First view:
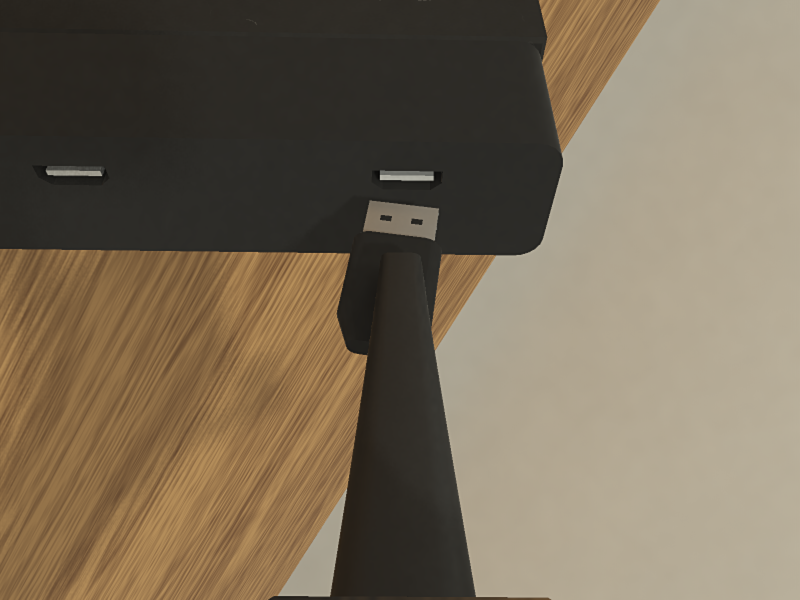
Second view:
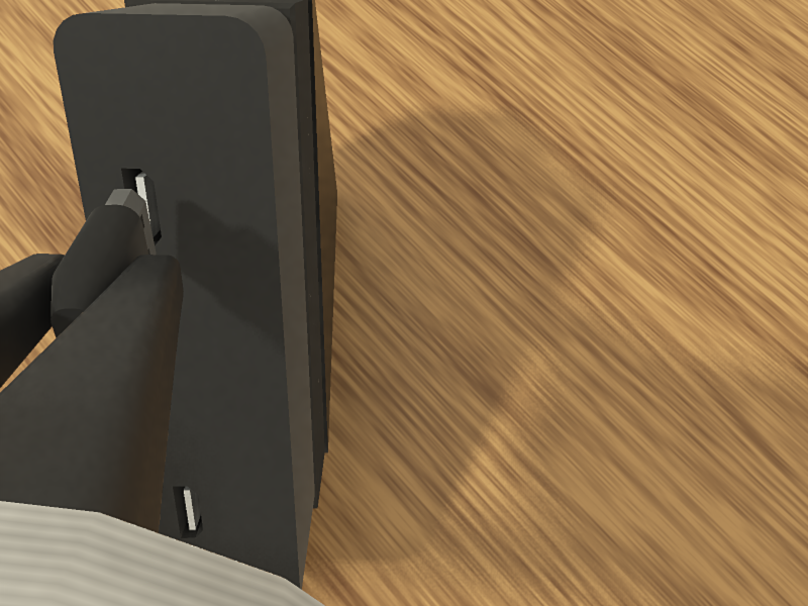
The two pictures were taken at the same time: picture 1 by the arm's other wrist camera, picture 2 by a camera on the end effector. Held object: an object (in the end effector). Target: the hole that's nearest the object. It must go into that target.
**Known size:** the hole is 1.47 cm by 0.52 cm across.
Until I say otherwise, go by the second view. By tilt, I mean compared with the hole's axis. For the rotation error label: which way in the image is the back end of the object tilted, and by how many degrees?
Right, 4°
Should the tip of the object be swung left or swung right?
It should be swung right.
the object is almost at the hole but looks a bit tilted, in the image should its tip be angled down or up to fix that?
its tip should be angled down.
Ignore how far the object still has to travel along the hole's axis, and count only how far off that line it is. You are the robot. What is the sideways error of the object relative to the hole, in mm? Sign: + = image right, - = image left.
+1 mm
